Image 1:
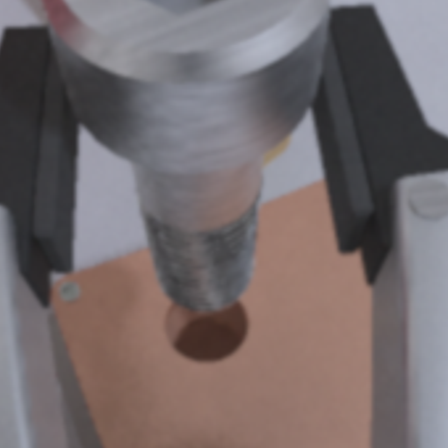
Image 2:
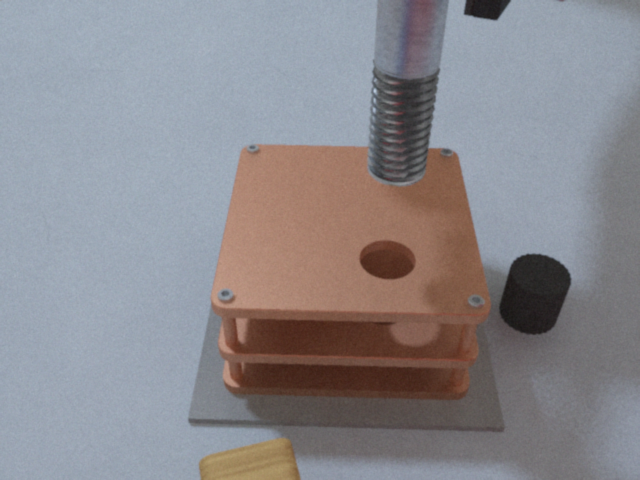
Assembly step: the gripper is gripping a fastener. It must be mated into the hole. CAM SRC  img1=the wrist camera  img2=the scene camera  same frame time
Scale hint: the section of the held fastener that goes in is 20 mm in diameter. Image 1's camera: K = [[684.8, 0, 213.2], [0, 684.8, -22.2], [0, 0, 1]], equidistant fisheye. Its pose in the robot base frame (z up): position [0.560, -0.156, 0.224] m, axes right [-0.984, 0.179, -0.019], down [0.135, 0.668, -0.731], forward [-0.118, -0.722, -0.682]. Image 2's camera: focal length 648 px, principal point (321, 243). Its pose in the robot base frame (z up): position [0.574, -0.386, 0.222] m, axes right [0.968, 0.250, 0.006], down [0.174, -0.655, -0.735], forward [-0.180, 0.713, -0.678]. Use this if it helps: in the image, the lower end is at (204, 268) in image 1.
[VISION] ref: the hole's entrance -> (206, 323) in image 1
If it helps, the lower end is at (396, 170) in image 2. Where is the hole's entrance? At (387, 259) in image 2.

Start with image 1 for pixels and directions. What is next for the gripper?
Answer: Move the fastener 0.5 mm to the left and 1.2 mm further from the camera. Then slide it straight in.
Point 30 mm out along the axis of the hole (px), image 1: (202, 281)
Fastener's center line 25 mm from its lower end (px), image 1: (200, 214)
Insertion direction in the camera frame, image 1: [0.02, 0.73, 0.68]
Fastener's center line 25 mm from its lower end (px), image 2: (402, 103)
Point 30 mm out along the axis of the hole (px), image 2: (394, 196)
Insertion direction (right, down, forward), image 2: [-0.01, 0.74, 0.68]
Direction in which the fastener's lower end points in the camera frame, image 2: [-0.01, 0.74, 0.67]
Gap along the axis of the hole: 39.8 mm
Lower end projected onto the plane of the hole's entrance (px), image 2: (386, 256)
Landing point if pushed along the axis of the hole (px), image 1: (209, 328)

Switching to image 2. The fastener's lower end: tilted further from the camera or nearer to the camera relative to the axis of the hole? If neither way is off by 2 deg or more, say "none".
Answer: none
